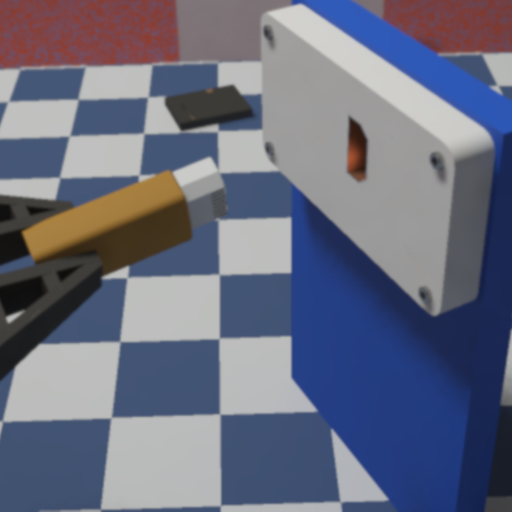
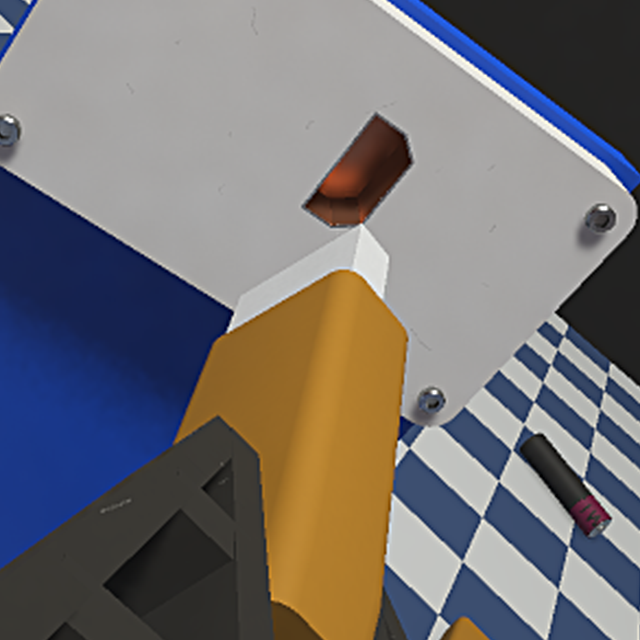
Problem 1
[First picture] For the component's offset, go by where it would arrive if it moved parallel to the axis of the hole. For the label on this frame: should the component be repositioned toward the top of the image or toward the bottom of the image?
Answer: Bottom

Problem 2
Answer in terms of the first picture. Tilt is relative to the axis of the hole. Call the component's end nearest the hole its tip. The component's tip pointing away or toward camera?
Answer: toward

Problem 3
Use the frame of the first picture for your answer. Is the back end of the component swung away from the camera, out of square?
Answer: Yes

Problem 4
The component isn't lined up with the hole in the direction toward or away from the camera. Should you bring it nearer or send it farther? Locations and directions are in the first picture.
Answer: Nearer

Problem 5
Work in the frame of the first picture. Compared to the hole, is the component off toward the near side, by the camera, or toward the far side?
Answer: Toward the far side, 7 mm.

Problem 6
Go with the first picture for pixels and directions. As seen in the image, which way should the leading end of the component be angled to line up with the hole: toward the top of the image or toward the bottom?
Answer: bottom
